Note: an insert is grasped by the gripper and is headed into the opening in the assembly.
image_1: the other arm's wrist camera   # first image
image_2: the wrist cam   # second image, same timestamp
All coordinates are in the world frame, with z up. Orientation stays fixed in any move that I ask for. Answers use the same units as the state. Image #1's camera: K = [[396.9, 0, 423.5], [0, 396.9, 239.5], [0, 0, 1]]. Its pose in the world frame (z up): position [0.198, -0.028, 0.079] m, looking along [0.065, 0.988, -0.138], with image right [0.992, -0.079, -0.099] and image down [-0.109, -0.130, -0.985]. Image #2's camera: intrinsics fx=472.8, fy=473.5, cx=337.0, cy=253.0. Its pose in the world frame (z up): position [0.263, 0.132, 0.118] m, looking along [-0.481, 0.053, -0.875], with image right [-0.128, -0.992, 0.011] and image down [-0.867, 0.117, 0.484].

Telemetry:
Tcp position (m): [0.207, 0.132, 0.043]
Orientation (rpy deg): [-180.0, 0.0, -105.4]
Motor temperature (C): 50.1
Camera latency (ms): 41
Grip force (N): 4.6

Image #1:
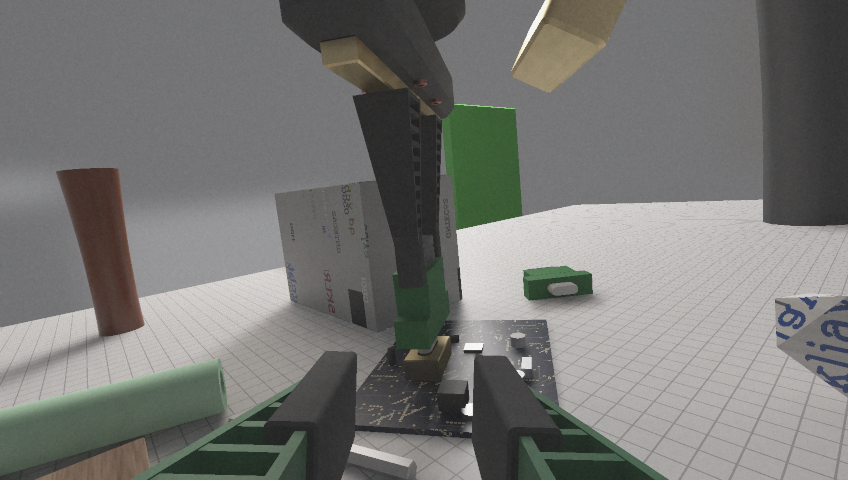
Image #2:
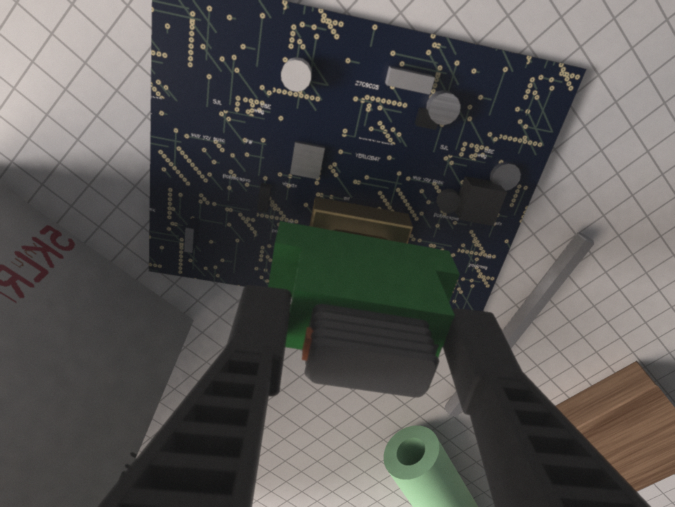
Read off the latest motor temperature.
50.1 C
